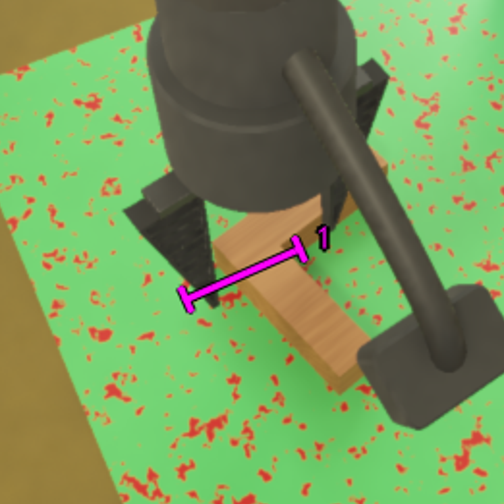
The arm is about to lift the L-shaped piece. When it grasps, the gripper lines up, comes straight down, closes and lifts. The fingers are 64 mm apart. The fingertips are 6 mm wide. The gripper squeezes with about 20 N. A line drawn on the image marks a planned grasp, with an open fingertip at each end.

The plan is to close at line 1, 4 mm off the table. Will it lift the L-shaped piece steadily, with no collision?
No.
